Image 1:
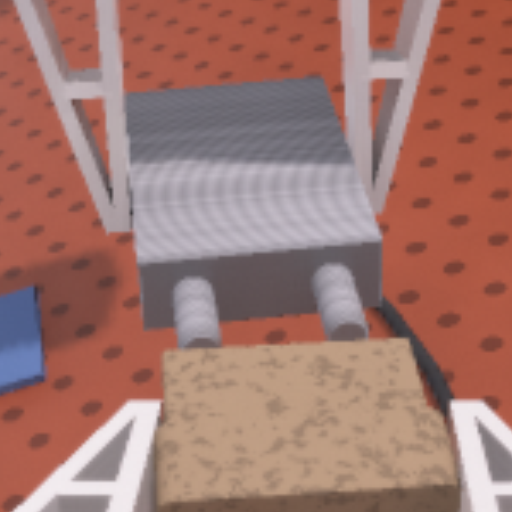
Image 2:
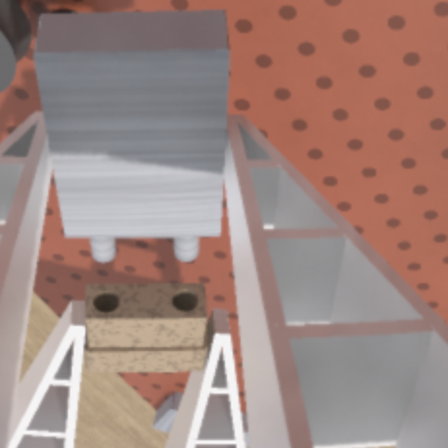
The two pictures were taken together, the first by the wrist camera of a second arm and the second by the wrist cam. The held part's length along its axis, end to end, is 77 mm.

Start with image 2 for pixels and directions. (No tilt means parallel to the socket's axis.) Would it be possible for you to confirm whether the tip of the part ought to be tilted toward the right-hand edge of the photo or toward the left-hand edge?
It ought to be tilted toward the left-hand edge.
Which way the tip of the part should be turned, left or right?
It should be turned to the left.
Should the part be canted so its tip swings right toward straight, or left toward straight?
Left
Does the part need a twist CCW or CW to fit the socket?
It needs a 1.8° twist CCW.
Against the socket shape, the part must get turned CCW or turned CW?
CCW
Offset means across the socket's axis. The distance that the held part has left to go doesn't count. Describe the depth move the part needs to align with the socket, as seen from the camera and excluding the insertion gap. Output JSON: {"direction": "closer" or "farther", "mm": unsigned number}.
{"direction": "closer", "mm": 5.8}
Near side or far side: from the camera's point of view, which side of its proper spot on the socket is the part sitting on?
Far side
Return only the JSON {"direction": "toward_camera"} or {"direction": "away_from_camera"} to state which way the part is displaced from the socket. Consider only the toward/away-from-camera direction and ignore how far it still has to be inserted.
{"direction": "away_from_camera"}
